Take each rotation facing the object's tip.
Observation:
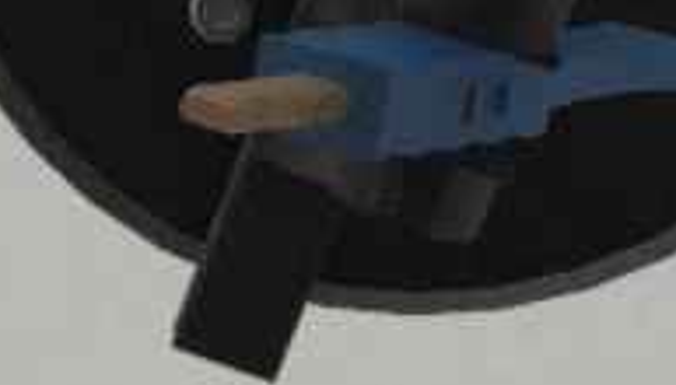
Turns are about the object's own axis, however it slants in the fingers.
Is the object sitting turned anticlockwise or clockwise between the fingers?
Anticlockwise

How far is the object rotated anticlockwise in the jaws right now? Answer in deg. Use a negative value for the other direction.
+13

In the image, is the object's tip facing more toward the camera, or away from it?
Toward
